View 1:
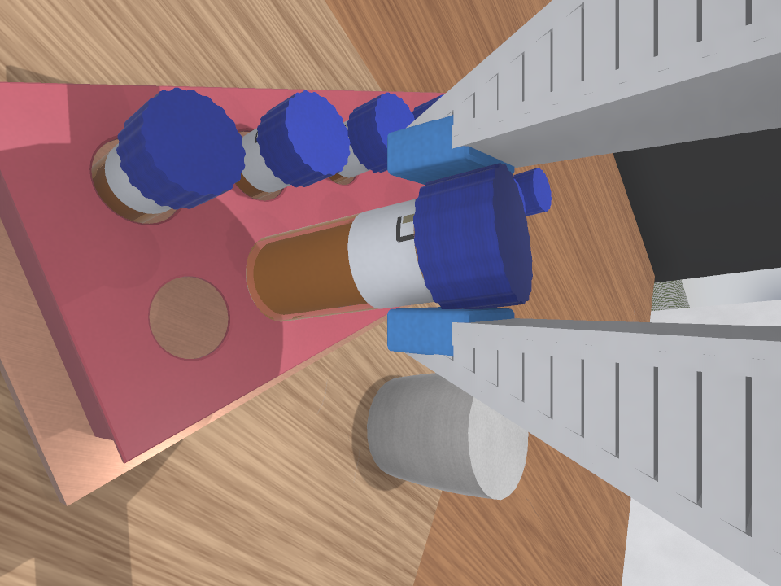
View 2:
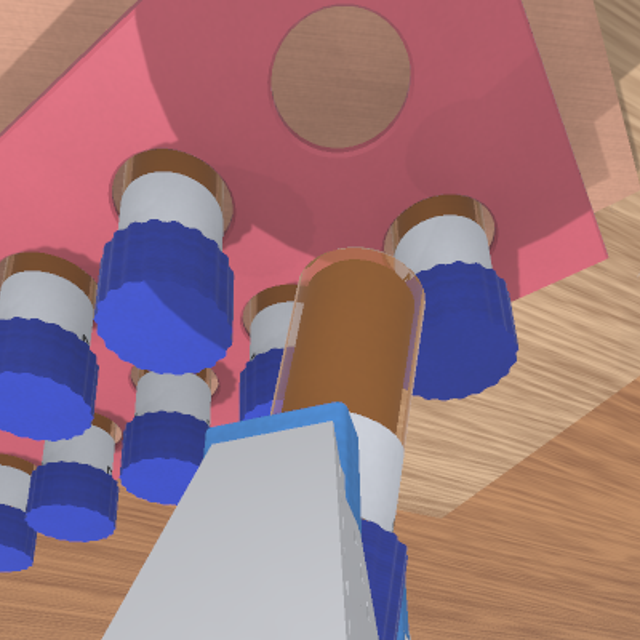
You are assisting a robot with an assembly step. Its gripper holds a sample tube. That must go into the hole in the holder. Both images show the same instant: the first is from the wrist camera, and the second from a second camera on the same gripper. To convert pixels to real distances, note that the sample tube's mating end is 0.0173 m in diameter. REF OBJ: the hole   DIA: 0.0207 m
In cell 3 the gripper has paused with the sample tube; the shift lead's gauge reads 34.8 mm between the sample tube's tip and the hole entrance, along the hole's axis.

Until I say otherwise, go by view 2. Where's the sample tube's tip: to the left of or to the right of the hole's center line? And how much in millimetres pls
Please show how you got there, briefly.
Tip at (361, 291), hole at (341, 88)
Gap along the axis ≈ 34.8 mm
Pushed straight in, it lands at (349, 117)
Its miss has a component of 6.6 px to the right
Scale that way ≈ 6.65 px/mm
Offset = 6.6 / 6.65 = 1.0 mm
So: Right, 1.0 mm
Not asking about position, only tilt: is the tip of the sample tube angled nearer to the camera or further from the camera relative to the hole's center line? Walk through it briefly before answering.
If it were straight, the sample tube would be seen about 46° from end-on
It's seen about 49° from end-on
Its rear end leans 49 - 46 = 3° further from the camera, so its tip points nearer to the camera
So: Nearer
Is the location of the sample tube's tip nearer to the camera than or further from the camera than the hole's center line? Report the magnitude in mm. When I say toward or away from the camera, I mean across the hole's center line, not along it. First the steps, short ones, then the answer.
View 2: tip at (361, 291), hole at (341, 88)
View 1: tip at (274, 279), hole at (193, 317)
Let g be the gap along the axis, d the offset away from view 2's camera, and s the offset to the right in view 2
s ≈ 1.0 mm
In view 2 it looks 22.4 mm out along the axis: 0.54 g + 0.84 d - 0.01 s = 22.4
In view 1 it looks -4.5 mm across the axis (down is positive): -0.95 d - 0.31 s = -4.5
Solving: g = 34.6 mm, d = 4.4 mm
So: Further, 4.4 mm
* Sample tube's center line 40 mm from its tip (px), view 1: (462, 243)
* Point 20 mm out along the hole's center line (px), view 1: (237, 309)
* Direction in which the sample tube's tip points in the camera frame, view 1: [-0.87, 0.13, 0.48]
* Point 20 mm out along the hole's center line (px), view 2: (347, 185)
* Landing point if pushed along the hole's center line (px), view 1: (191, 299)
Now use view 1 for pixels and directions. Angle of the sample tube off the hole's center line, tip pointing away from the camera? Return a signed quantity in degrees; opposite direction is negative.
-12
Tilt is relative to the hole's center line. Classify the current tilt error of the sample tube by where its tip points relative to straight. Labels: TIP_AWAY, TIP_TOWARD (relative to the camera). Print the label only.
TIP_TOWARD
